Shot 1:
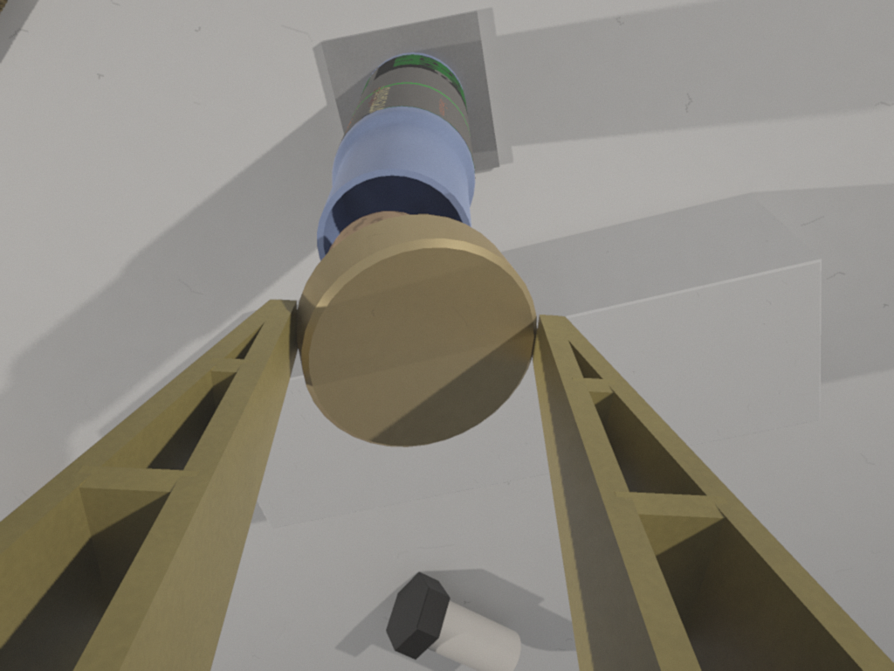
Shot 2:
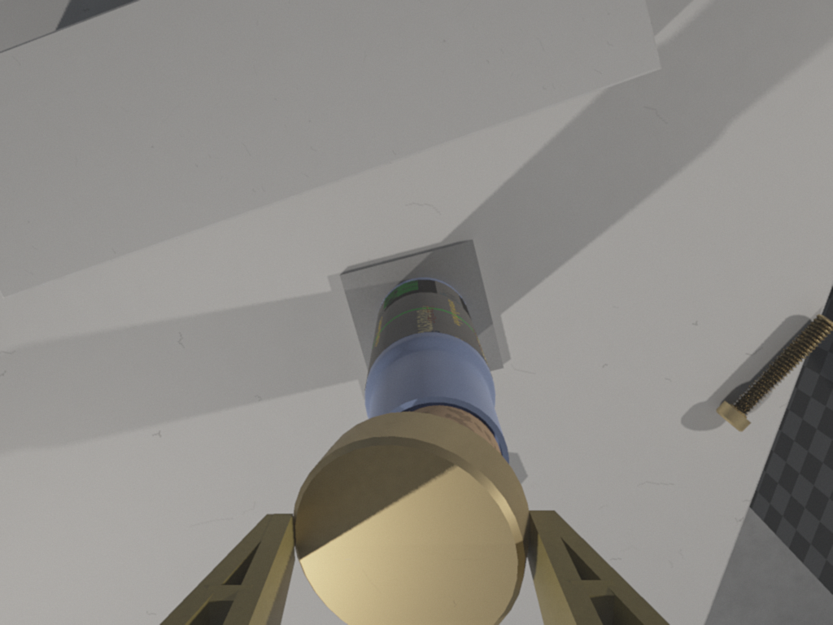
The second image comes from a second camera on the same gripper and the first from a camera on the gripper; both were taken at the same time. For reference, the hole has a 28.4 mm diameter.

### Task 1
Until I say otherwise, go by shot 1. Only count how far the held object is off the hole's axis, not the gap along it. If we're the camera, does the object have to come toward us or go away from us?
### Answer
toward us
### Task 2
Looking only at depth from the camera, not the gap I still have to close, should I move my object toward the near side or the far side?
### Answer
Toward the near side.
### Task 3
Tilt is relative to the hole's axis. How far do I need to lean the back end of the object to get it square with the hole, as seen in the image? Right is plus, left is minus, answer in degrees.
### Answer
-15°
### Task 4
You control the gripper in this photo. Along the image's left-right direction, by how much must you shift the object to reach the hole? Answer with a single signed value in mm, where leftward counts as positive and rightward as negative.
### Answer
-1.0 mm
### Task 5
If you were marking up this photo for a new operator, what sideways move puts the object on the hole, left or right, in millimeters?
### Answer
Right, 1.0 mm
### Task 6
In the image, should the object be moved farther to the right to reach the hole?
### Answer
Yes
